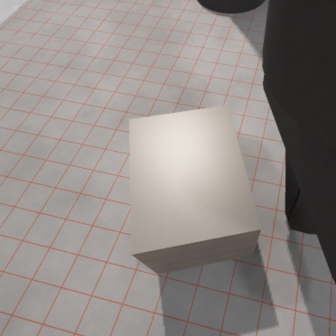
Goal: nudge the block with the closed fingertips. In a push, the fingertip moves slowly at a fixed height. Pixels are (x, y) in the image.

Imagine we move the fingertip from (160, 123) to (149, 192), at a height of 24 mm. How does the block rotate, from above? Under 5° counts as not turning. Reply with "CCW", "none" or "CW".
CCW
